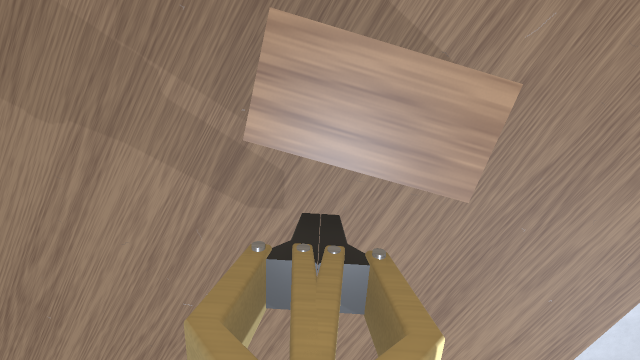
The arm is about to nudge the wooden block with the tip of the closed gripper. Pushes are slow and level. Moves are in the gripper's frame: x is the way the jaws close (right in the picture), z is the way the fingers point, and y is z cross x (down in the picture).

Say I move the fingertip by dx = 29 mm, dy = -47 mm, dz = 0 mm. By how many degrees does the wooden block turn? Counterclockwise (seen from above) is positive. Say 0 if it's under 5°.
17
